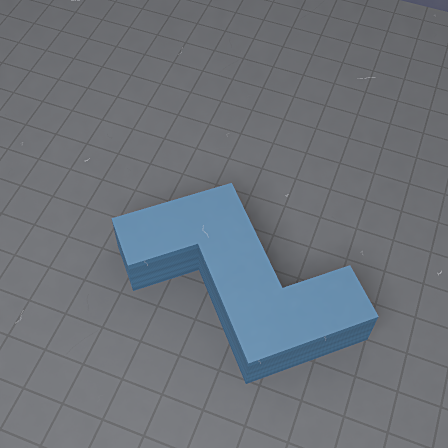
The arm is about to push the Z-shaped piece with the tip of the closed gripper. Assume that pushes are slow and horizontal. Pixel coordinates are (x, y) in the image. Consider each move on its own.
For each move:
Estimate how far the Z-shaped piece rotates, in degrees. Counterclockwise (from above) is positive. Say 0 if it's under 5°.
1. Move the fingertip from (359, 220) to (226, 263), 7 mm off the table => 11
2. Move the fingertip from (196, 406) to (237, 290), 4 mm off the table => 33
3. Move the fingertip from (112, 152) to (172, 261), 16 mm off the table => 22
